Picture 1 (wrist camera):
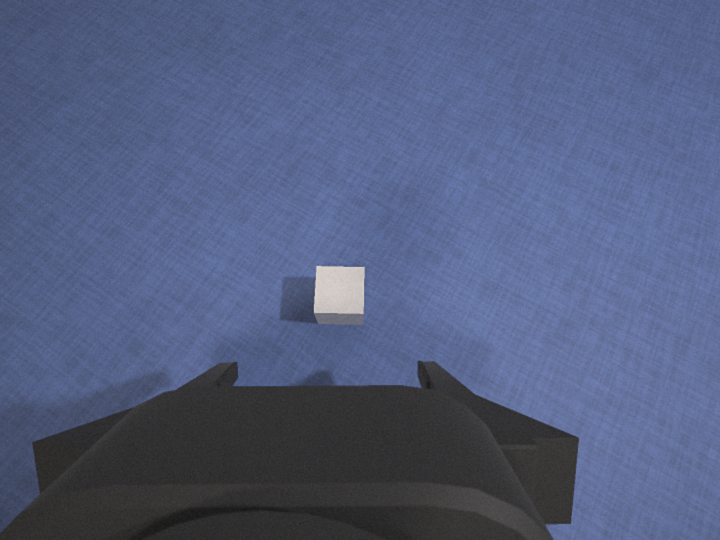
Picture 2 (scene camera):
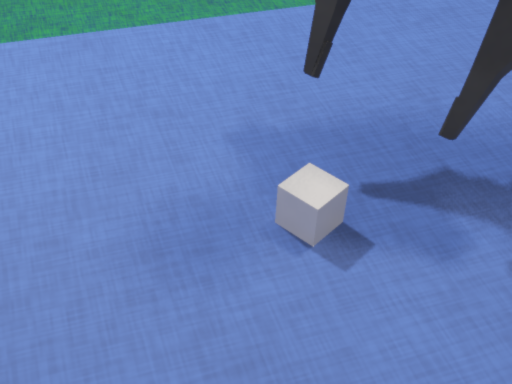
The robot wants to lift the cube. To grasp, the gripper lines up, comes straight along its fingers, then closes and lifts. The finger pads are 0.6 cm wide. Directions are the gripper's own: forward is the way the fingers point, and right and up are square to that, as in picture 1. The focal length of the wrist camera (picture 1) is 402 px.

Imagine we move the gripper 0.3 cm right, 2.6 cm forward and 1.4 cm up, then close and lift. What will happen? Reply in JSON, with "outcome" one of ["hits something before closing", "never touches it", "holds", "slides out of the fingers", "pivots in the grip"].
{"outcome": "never touches it"}
